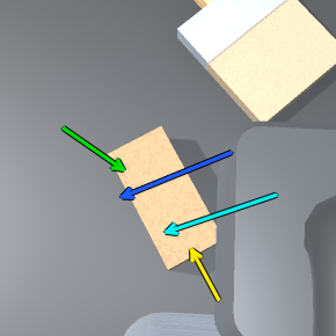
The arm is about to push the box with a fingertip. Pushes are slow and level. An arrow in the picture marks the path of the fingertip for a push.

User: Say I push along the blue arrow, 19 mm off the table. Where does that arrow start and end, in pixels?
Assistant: From (230, 152) to (122, 196)

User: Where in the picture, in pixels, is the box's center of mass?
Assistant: (165, 199)

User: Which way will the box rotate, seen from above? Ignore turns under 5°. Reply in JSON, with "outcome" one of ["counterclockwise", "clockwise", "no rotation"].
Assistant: {"outcome": "counterclockwise"}
